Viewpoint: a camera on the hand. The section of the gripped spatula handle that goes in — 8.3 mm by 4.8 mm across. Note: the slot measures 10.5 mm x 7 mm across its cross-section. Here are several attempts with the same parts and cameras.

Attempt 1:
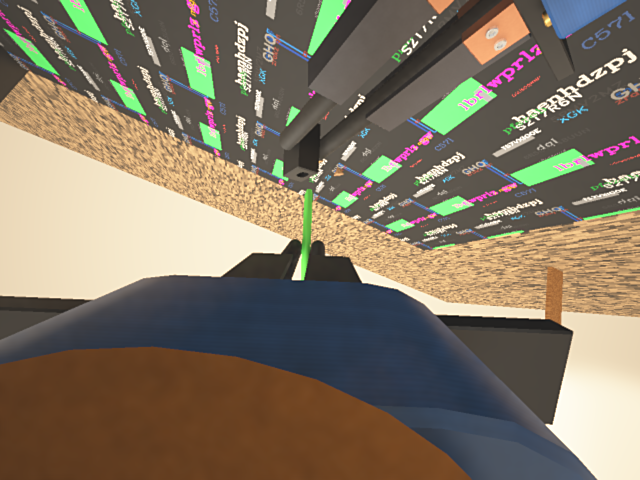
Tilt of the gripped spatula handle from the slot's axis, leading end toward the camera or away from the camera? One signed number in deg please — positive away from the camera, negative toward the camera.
0
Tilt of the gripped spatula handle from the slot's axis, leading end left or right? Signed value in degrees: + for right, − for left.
0
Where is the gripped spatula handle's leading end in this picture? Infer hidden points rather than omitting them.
(309, 189)
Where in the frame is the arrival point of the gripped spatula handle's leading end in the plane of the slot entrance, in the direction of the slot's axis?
(309, 177)
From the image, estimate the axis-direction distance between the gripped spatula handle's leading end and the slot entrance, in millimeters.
9.6 mm

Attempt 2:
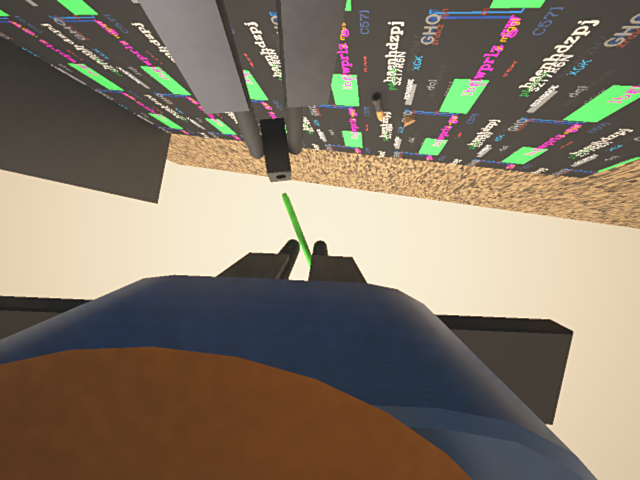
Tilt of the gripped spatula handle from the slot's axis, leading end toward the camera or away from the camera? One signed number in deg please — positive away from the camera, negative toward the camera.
-8
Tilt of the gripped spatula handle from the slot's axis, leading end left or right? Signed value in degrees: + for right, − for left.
-14
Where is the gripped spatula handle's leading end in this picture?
(283, 193)
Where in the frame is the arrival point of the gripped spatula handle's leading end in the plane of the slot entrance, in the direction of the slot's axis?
(281, 173)
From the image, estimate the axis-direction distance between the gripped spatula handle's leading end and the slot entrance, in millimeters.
13.1 mm

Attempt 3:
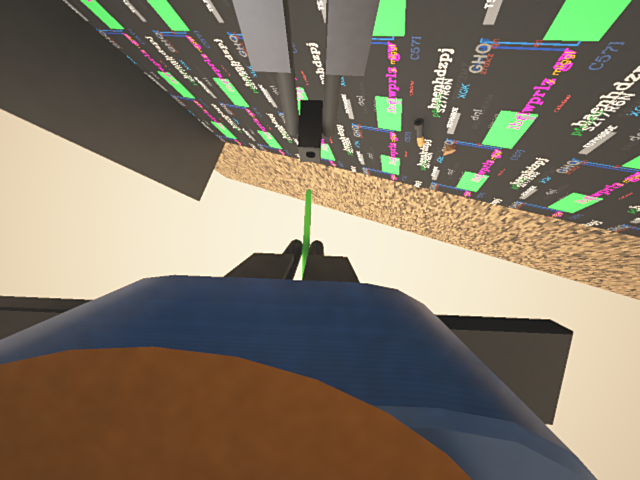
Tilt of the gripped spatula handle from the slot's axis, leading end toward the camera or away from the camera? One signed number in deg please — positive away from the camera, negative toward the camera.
0
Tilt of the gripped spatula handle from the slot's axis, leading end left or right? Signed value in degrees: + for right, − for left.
0
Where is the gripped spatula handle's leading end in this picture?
(309, 189)
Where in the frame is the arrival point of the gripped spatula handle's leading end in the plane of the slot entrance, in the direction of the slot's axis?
(310, 154)
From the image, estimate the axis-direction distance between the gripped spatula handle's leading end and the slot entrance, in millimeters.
26.5 mm

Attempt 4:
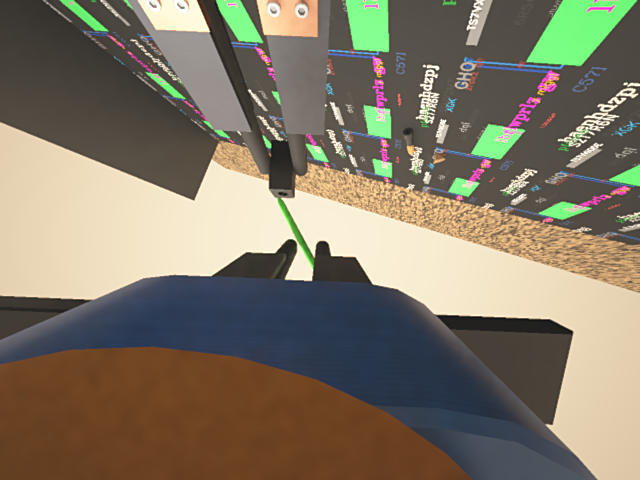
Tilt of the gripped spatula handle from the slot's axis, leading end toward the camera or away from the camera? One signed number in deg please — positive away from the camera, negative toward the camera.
21
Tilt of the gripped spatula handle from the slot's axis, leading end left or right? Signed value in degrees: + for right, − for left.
-27
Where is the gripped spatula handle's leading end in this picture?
(278, 199)
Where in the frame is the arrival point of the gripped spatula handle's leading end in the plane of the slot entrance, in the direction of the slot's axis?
(279, 194)
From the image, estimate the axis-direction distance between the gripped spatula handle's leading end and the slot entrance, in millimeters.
3.4 mm
